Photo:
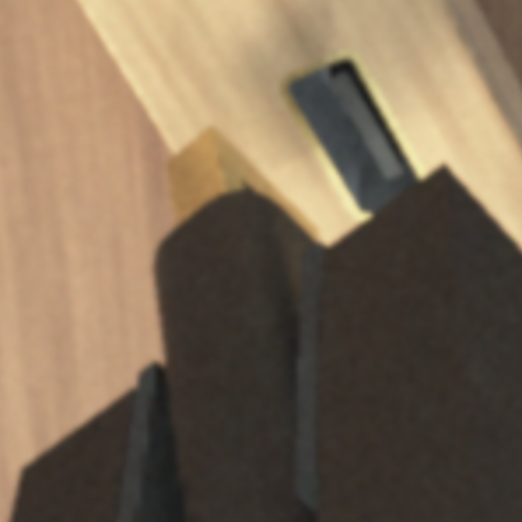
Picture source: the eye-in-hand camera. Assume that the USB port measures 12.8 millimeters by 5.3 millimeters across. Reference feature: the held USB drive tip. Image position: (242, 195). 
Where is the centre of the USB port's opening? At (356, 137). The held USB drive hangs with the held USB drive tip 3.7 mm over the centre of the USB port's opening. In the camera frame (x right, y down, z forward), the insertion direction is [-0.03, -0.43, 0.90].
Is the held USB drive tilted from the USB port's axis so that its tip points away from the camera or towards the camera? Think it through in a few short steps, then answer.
If it were straight, the held USB drive would be seen about 33° from end-on
It's seen about 30° from end-on
Its tail end leans 33 - 30 = 3° towards the camera, so its tip points away from the camera
Answer: Away

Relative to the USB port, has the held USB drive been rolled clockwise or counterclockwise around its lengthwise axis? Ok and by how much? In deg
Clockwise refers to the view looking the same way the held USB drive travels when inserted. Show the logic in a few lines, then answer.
Across its tip, its midline runs from (219, 215) to (266, 176)
Matched to the USB port, that would run from (215, 210) to (270, 181)
So it's rolled about 13° counterclockwise
Answer: 13° counterclockwise

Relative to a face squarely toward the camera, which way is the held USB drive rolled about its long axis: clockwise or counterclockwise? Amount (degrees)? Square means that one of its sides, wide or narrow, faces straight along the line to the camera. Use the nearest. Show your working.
Across its tip, its midline runs from (219, 215) to (266, 176)
Square to the camera, that would run from (212, 202) to (273, 189)
So it's rolled about 30° counterclockwise
Answer: 30° counterclockwise

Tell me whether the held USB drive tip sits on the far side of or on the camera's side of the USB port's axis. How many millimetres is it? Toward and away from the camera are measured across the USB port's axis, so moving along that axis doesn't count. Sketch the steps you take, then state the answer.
Tip at (242, 195), USB port at (356, 137)
Gap along the axis ≈ 3.7 mm
Pushed straight in, it lands at (242, 168)
Its miss has a component of 26.0 px away from the camera
Scale that way ≈ 11.74 px/mm
Offset = 26.0 / 11.74 = 2.2 mm
Answer: 2.2 mm to the far side

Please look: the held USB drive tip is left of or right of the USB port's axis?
Left

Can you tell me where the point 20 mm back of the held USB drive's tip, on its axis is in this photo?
(275, 349)

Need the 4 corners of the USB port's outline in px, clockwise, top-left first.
(284, 84), (350, 54), (426, 188), (362, 217)

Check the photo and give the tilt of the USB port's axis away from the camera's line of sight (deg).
32

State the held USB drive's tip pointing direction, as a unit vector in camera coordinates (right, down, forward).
[-0.13, -0.37, 0.92]

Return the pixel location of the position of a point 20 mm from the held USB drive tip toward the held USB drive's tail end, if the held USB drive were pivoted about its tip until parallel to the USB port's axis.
(243, 367)
